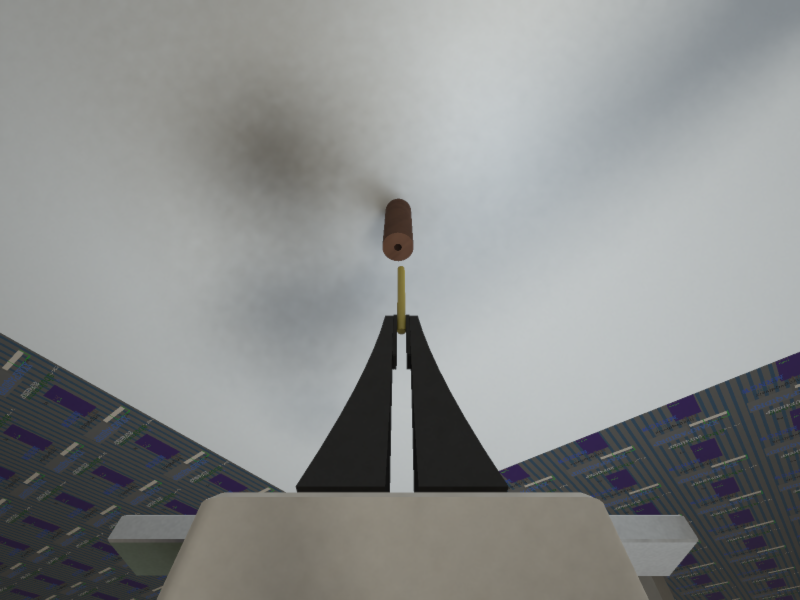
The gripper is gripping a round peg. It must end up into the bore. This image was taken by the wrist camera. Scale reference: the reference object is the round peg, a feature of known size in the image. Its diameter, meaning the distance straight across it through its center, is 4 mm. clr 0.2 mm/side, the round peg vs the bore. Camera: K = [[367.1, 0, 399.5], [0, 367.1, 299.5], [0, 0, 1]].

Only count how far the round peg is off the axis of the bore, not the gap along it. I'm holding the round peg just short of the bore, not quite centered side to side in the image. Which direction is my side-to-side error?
Rightward.

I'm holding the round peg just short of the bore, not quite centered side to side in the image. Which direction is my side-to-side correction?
Leftward.

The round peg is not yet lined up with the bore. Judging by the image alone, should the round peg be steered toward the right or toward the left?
Toward the left

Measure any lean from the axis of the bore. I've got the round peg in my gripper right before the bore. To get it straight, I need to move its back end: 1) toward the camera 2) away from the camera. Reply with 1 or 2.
1

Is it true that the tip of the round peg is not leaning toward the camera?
No

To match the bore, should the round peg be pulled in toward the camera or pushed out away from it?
Pulled in

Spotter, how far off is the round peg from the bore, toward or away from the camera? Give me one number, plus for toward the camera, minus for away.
-8.0 mm
